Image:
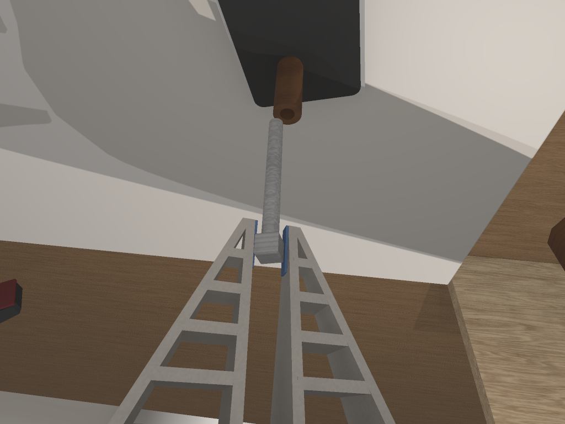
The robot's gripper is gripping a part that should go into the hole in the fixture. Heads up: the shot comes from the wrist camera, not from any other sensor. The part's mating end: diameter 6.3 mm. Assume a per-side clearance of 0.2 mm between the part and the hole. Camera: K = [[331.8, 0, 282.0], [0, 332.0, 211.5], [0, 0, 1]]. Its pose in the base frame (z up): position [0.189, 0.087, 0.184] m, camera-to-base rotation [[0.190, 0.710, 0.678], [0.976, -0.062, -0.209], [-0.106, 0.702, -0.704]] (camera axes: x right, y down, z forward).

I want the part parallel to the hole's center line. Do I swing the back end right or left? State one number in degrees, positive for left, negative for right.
+1
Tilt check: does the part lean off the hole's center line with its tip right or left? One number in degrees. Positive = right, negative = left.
-1
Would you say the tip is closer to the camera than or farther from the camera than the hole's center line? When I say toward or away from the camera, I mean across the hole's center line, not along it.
Farther
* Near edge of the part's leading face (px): [276, 118]
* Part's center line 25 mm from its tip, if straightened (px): [272, 166]
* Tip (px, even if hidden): [276, 122]
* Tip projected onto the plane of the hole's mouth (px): [276, 115]
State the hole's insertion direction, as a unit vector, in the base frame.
[-0.26, 0.00, -0.97]
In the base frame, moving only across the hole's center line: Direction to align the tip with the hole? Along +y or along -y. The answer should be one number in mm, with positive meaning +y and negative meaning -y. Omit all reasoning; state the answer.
+5
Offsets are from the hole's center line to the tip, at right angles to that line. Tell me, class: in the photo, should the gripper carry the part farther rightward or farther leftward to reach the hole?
It should carry it farther rightward.
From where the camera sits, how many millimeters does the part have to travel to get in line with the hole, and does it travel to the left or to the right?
5 mm, to the right
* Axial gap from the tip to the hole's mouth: 4 mm
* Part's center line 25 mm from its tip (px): [274, 163]
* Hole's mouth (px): [287, 114]
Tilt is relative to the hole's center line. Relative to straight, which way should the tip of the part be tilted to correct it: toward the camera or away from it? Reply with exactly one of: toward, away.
toward
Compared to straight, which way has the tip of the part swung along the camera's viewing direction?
Away from the camera
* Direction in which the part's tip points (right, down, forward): [0.03, -0.83, 0.56]
